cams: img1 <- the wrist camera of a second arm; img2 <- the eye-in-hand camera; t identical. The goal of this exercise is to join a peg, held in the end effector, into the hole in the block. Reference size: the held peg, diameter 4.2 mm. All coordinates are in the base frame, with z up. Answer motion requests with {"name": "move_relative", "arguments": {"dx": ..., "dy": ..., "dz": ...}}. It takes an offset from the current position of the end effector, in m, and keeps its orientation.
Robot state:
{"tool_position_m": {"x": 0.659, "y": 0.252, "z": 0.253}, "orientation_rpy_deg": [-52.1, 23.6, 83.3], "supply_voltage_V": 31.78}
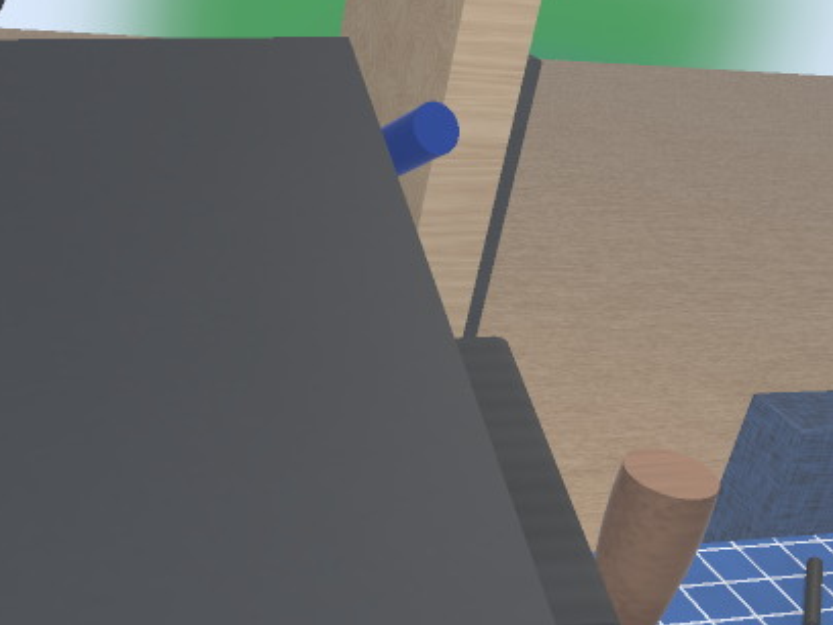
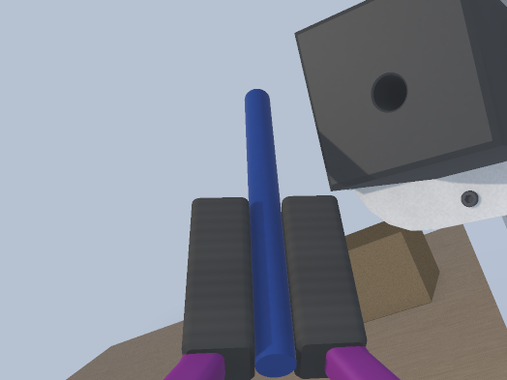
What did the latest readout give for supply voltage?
31.78 V
